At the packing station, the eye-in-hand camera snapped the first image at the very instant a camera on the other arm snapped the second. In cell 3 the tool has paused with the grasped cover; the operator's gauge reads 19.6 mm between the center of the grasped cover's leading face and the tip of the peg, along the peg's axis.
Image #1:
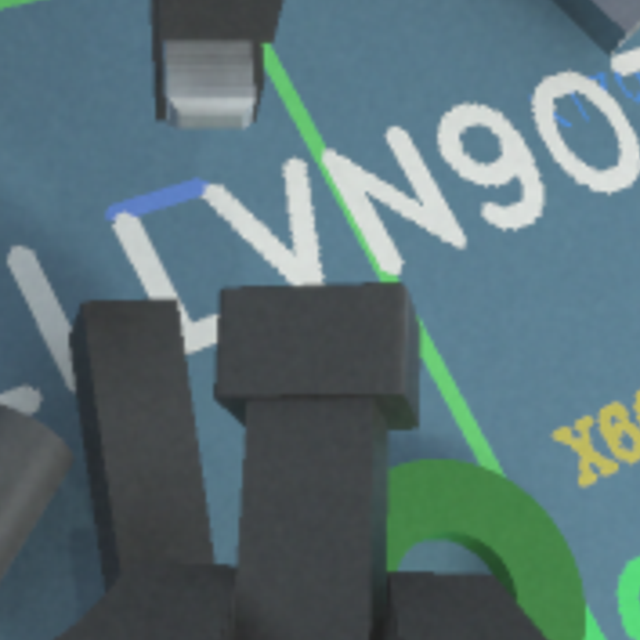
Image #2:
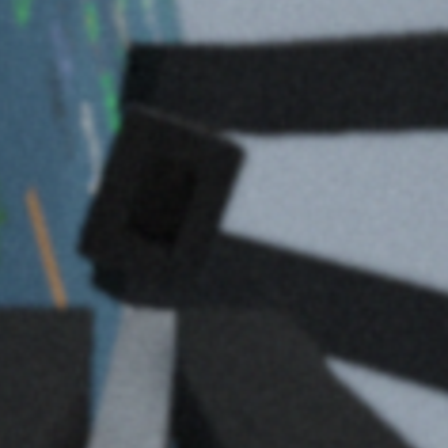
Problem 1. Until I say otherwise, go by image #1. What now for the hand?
Tilt the grasped cover's rear end 6° right and 4° closer to the camera, pivoting on its leading end. Turn it 19° clockwise, as seen from its rear end. Move the grasped cover 9.4 mm left and 1.5 mm closer to the camera. Then slide it straight on.
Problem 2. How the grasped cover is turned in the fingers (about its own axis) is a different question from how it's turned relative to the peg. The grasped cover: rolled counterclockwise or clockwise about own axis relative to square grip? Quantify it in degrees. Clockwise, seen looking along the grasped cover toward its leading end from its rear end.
11° counterclockwise
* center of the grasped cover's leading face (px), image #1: [323, 307]
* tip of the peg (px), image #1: [210, 121]
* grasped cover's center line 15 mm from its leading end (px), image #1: [318, 465]
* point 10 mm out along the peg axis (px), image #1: [216, 215]
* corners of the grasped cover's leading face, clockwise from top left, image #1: [216, 286], [406, 280], [422, 327], [252, 331]
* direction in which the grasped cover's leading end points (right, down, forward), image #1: [0.04, -0.97, 0.23]
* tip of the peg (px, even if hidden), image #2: [151, 349]
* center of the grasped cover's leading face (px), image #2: [161, 202]
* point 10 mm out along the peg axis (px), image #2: [156, 316]
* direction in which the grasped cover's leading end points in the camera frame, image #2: [0.01, 0.06, -1.00]
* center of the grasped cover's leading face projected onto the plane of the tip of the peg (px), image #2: [151, 249]
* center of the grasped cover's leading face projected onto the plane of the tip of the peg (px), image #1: [307, 122]
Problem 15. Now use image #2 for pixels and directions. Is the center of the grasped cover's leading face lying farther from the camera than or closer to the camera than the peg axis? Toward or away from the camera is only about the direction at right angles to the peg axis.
closer
